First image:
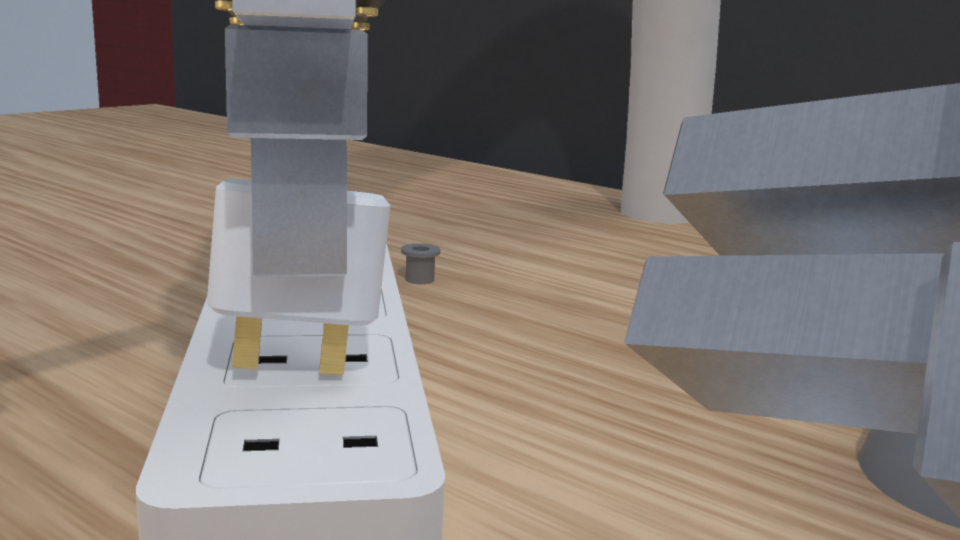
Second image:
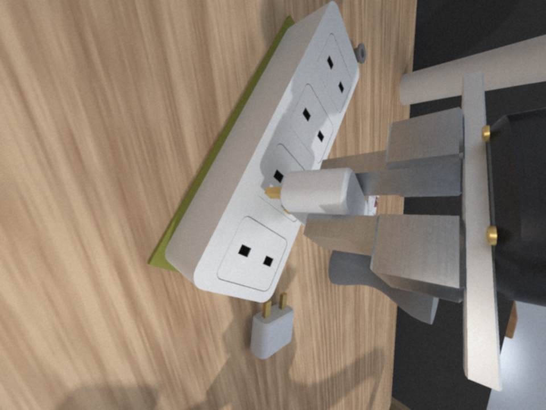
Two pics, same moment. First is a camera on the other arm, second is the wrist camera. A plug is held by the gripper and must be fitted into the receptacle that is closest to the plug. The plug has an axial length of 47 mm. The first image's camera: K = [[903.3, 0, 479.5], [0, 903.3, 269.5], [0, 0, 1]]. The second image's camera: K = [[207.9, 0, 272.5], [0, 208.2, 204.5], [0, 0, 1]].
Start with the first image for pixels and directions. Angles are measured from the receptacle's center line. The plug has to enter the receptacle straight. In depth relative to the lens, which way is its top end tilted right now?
Away from the lens

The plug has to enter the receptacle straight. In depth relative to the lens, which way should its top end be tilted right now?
Toward the lens

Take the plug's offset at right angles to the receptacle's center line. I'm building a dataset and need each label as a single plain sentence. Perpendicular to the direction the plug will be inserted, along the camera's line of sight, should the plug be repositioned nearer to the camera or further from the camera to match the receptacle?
It should be repositioned further from the camera.

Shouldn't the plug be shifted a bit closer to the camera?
No

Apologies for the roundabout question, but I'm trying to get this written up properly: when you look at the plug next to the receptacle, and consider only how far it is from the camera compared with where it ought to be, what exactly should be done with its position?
Move it farther from the camera

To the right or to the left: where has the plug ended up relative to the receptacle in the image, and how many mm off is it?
To the left, 6.5 mm

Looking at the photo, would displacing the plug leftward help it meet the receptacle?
No

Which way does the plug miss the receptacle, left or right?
left

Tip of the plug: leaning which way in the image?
Left

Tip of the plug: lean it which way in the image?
Right
